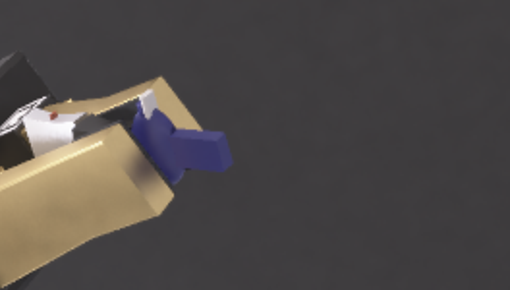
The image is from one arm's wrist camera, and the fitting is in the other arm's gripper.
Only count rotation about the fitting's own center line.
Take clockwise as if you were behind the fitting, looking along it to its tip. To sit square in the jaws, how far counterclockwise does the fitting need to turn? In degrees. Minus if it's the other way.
-9
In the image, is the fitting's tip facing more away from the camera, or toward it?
toward
